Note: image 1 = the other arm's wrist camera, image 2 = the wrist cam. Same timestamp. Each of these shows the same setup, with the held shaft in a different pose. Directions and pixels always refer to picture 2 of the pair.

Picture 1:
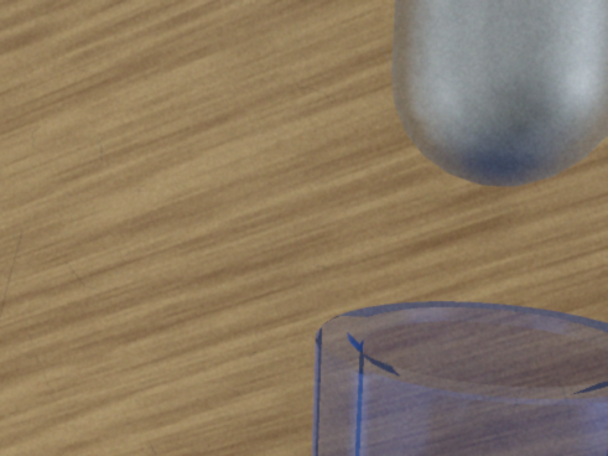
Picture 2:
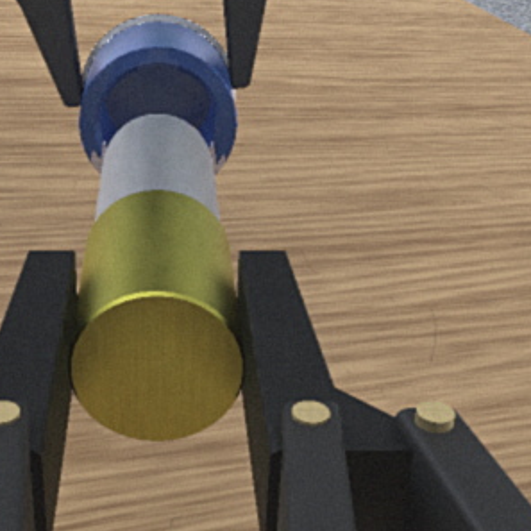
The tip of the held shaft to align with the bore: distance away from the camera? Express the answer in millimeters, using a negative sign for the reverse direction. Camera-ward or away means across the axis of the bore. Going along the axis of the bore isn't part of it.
0.0

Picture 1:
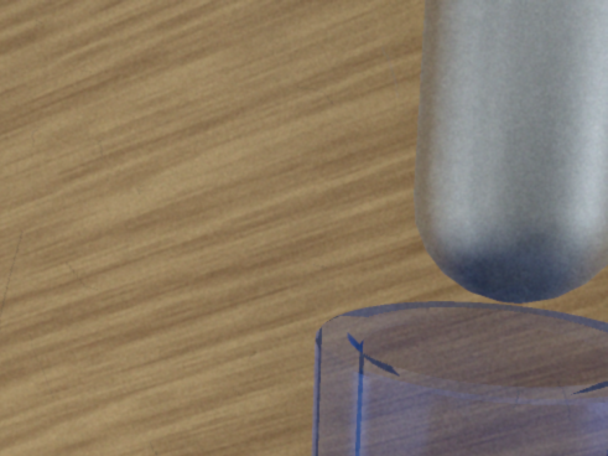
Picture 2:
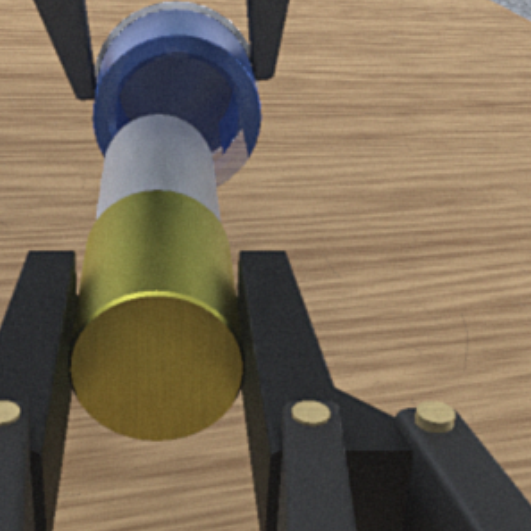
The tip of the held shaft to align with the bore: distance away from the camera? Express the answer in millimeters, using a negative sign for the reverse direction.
-6.6

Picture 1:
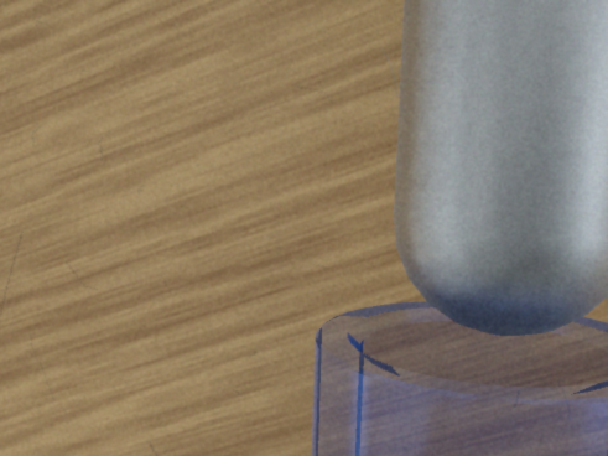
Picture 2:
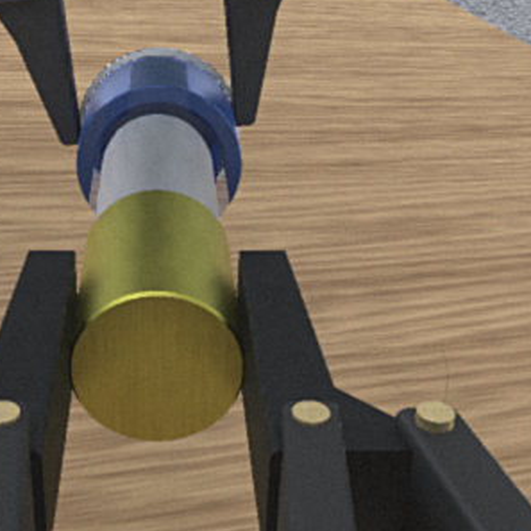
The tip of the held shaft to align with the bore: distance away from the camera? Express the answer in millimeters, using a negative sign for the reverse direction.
5.0

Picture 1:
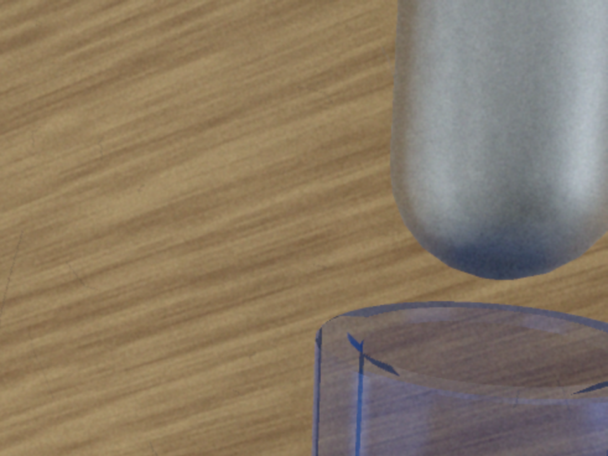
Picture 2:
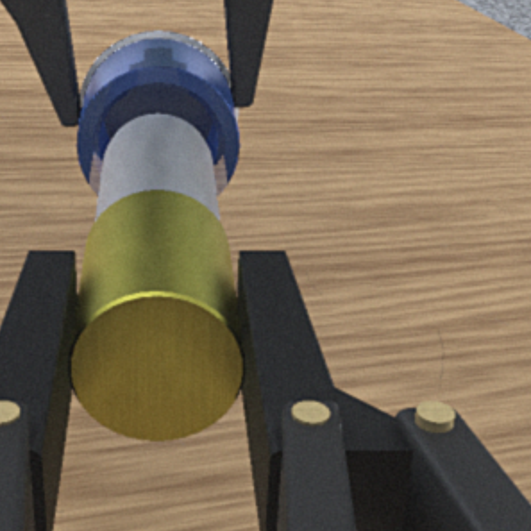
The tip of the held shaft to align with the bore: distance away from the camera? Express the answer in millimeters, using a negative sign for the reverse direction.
2.1

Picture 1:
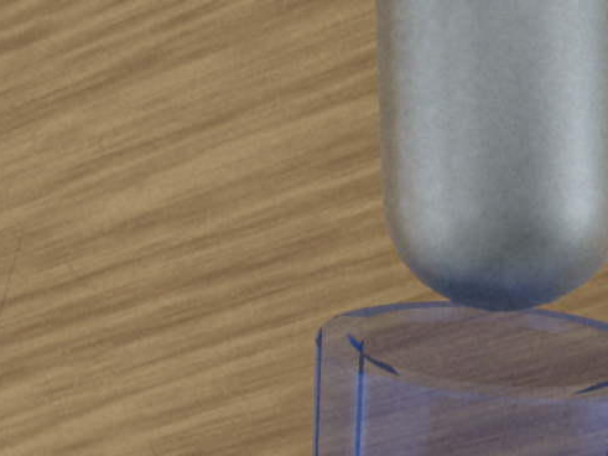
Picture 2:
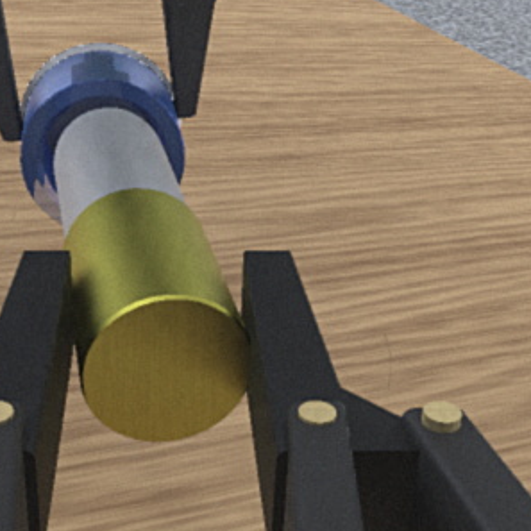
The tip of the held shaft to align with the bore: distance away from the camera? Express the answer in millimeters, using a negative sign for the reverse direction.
6.1

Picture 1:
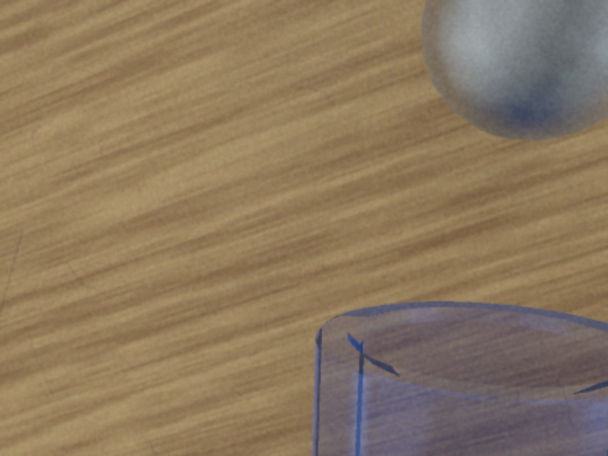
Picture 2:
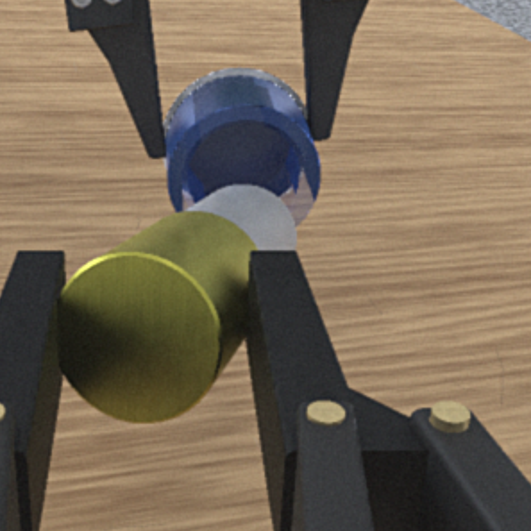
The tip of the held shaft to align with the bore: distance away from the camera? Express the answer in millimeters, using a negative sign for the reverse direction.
-3.3
